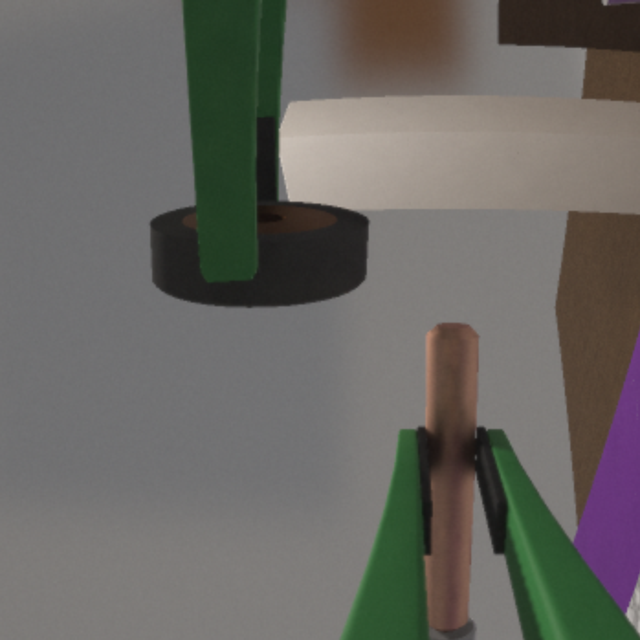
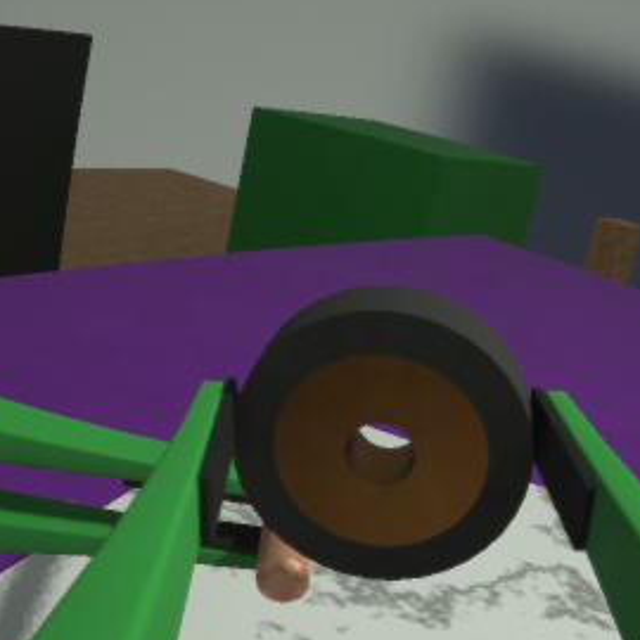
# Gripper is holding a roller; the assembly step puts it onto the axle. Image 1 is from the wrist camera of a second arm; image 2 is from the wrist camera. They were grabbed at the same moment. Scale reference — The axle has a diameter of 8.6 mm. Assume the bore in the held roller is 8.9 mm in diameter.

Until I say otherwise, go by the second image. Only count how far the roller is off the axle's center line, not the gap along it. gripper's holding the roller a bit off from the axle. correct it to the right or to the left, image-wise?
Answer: to the left

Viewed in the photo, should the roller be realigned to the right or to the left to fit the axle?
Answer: Left

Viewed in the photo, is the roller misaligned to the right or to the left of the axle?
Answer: Right

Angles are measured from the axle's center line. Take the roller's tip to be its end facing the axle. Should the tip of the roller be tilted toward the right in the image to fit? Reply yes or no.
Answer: no

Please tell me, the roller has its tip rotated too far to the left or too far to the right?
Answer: Too far to the right.

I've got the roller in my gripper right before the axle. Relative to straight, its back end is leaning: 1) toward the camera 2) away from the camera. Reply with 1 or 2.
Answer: 2

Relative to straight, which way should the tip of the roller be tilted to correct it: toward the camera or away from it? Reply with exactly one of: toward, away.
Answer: away

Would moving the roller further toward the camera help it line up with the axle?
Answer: No

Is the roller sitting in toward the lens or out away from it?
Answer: in

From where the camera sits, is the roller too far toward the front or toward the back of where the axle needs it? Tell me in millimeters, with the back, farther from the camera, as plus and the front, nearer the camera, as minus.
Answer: -31.8 mm
